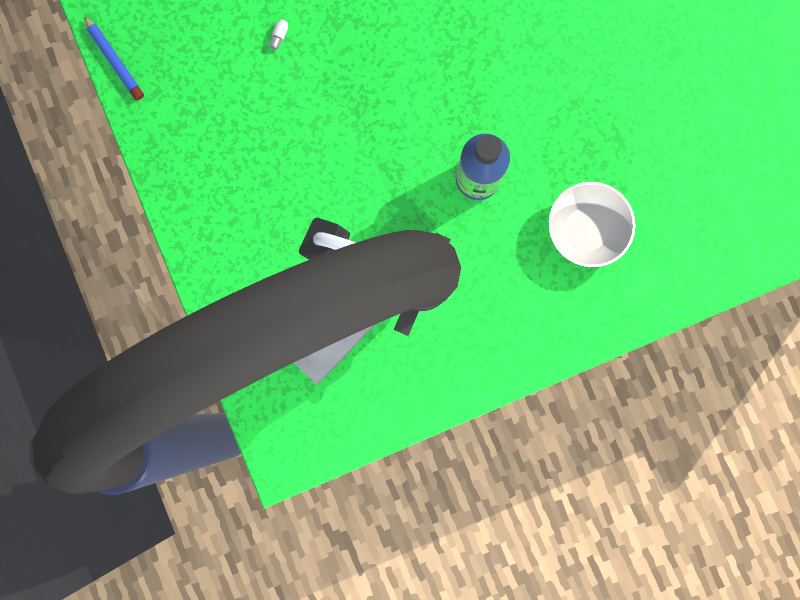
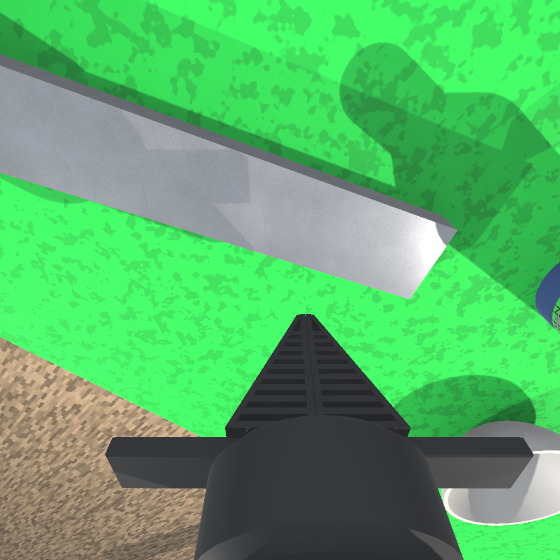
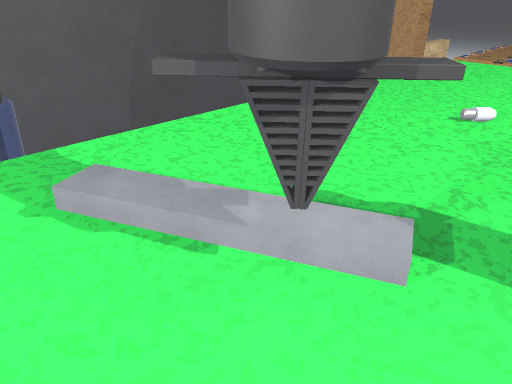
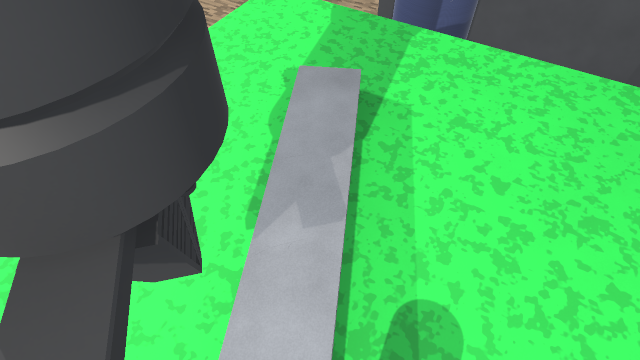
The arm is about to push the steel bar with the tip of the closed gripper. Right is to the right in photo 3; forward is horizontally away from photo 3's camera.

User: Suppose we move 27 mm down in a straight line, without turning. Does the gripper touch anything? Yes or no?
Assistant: No
